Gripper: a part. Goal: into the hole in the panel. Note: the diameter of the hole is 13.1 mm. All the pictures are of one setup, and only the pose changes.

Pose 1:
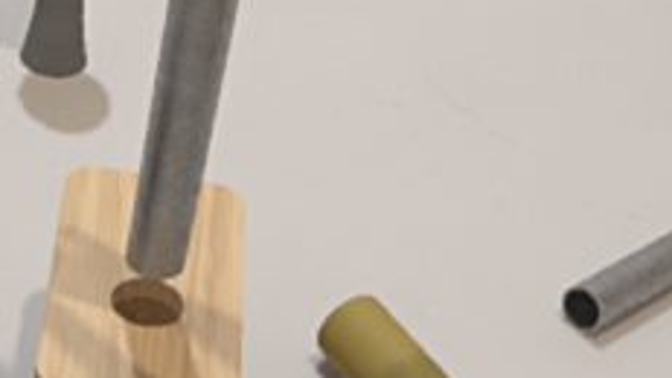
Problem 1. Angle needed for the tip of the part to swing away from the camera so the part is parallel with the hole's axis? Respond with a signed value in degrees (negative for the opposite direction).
0.0

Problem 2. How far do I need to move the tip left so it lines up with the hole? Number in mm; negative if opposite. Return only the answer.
0.0

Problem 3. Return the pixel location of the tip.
x=155, y=260

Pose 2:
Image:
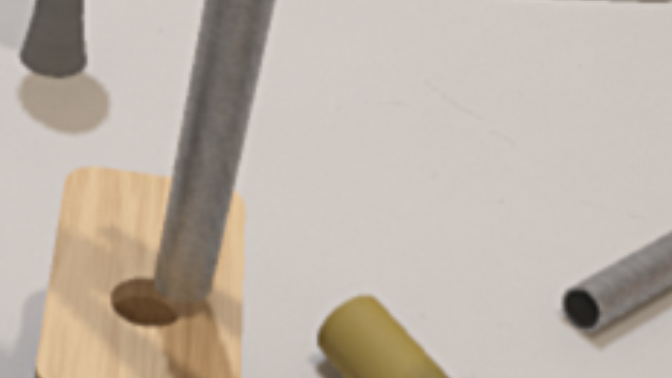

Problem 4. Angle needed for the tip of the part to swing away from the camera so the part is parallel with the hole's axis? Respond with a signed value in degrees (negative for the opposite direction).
-0.1

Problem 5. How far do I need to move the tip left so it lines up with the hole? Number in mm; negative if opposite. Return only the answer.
5.4

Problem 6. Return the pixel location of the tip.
x=182, y=282

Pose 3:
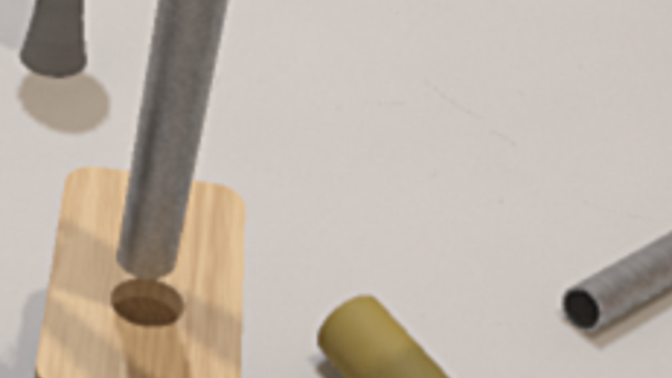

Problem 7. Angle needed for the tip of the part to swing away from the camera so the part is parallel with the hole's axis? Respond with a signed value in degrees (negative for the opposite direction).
0.0

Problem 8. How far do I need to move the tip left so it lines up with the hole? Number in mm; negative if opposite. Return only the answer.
-1.6

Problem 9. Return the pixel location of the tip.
x=146, y=259

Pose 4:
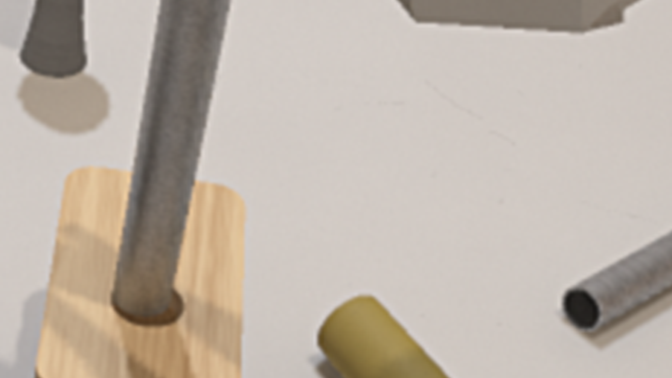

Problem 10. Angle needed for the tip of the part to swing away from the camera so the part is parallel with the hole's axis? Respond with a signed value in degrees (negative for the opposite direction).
0.0

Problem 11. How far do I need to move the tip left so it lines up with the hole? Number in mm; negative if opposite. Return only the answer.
-1.2

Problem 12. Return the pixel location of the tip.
x=141, y=296

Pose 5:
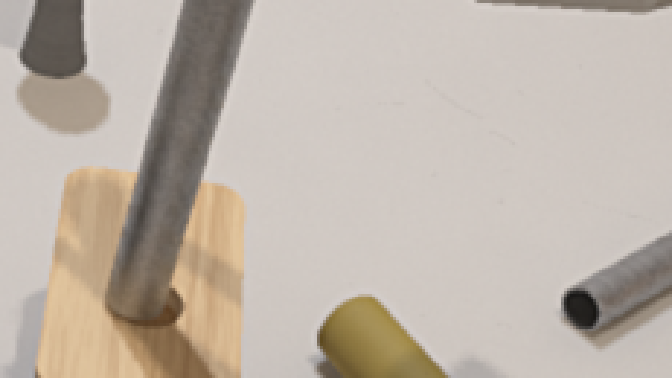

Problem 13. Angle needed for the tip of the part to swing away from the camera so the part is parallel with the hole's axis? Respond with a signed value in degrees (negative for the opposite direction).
5.6

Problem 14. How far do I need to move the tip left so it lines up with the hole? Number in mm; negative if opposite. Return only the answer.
-2.3

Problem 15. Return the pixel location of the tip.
x=134, y=301

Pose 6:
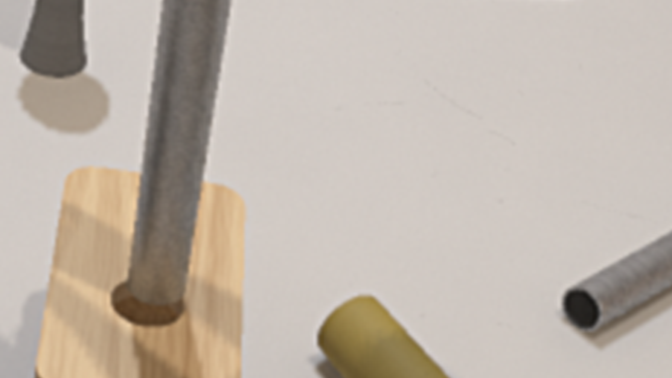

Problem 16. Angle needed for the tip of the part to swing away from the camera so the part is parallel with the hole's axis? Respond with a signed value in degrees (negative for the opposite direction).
1.7

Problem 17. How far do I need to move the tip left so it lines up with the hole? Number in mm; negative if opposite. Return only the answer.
1.0

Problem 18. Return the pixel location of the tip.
x=156, y=285

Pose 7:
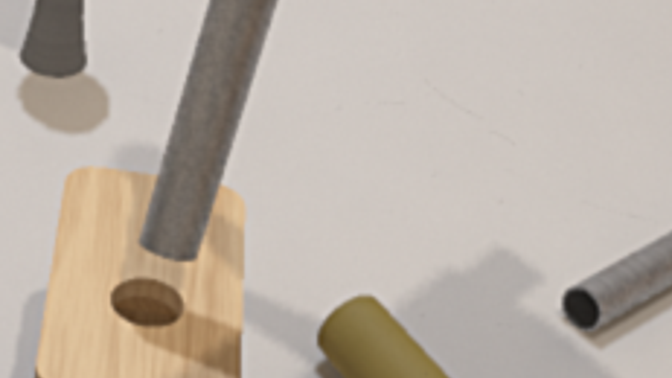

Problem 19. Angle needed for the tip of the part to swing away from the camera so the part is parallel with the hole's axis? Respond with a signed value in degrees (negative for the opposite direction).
20.4

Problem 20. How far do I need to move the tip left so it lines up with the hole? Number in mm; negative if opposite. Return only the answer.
1.7

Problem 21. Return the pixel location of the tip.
x=167, y=249

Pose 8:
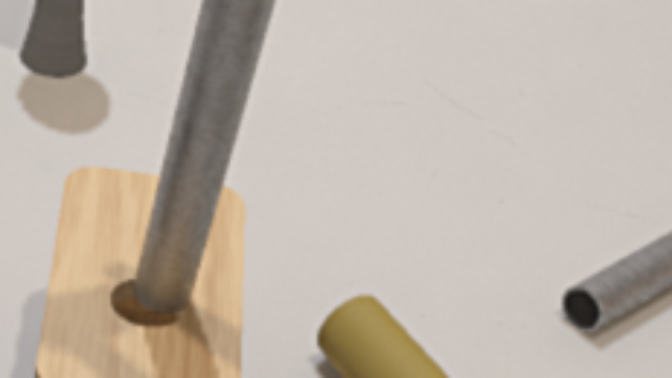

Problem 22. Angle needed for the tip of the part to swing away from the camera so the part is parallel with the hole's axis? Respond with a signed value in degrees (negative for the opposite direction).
-5.5

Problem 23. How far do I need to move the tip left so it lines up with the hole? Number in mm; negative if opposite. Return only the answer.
2.2

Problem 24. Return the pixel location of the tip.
x=162, y=290
